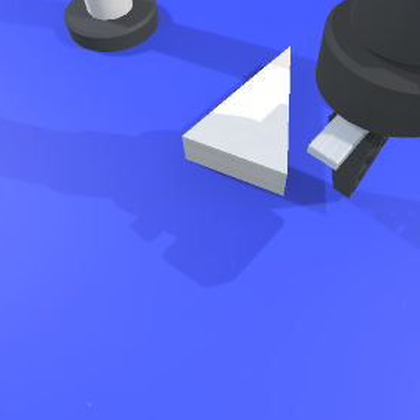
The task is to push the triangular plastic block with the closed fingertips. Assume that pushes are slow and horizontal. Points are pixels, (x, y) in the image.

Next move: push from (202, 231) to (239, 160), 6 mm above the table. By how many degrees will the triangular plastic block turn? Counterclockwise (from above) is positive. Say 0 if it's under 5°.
0

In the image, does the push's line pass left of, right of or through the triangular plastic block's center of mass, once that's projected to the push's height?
Through it

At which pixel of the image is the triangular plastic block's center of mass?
(254, 124)

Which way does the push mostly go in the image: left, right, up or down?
up
